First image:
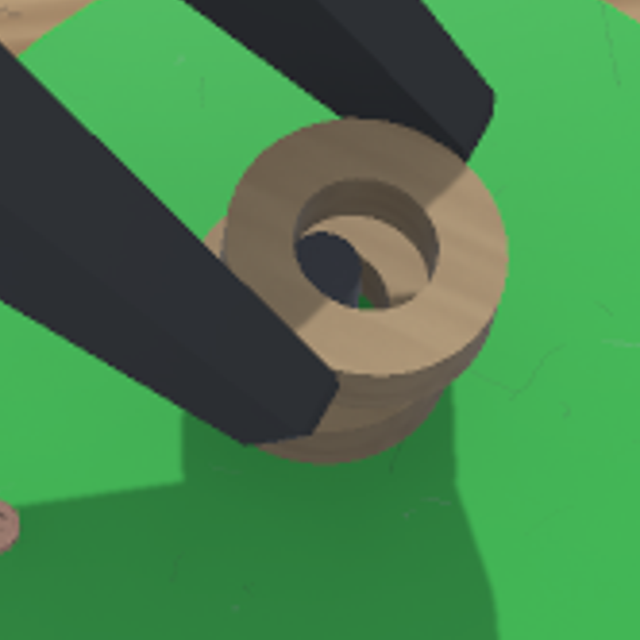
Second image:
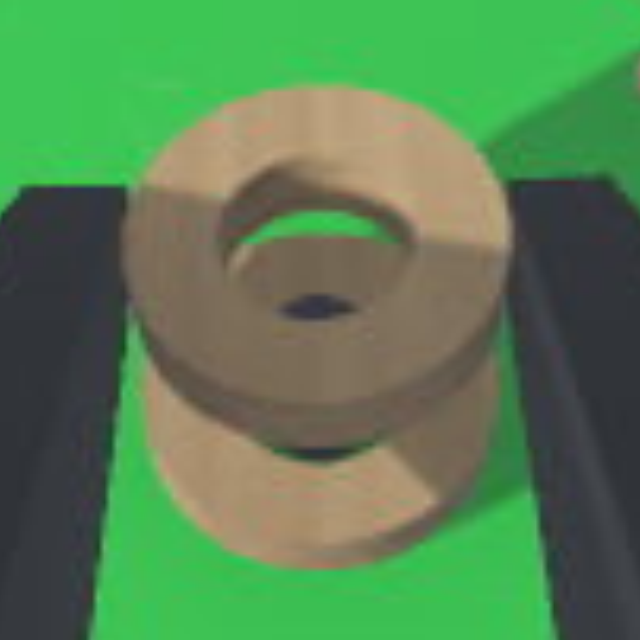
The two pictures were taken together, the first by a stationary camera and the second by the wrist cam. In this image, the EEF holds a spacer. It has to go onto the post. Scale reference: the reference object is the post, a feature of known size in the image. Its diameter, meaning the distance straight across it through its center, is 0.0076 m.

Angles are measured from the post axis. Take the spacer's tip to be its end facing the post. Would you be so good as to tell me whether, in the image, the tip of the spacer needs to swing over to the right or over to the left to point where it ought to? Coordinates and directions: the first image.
It needs to swing 4° over to the right.
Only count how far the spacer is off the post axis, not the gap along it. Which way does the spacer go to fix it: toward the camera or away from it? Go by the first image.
Away from the camera, 1.6 mm.
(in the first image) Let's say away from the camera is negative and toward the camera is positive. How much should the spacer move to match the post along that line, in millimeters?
-1.6 mm
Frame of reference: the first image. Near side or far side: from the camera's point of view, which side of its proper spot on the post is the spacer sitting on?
Near side
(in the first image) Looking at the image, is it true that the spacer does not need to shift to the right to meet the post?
Yes
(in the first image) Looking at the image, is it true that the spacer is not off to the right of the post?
No
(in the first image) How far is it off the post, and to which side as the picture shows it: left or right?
3.4 mm to the right
